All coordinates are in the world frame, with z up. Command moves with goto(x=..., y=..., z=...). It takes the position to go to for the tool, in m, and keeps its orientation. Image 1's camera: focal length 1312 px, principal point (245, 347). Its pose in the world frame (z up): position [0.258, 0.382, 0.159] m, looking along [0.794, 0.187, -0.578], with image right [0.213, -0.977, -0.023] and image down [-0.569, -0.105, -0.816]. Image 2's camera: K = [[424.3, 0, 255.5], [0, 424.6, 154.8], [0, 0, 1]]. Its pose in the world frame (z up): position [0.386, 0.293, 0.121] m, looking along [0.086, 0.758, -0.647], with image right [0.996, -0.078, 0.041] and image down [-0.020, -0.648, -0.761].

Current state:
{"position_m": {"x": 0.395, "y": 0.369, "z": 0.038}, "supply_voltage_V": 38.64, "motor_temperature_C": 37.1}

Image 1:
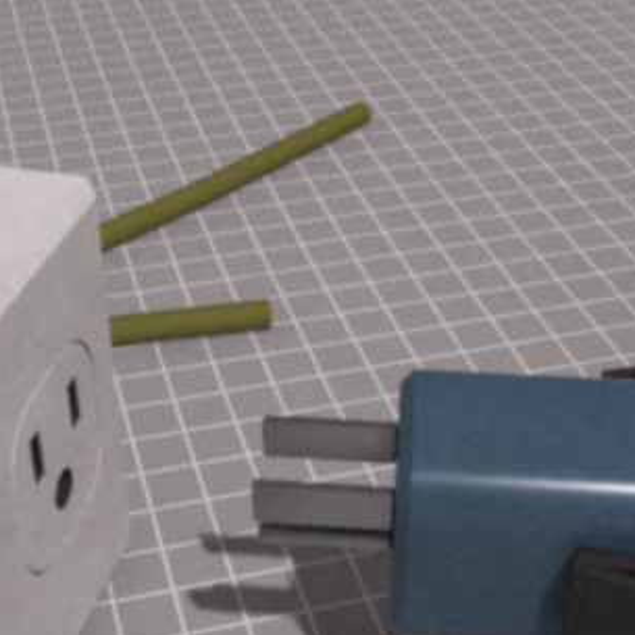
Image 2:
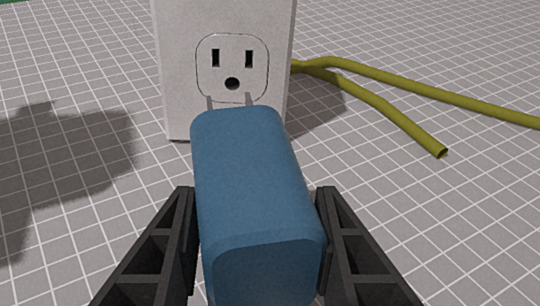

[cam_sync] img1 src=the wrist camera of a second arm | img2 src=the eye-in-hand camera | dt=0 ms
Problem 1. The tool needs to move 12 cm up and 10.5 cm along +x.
goto(x=0.500, y=0.369, z=0.158)
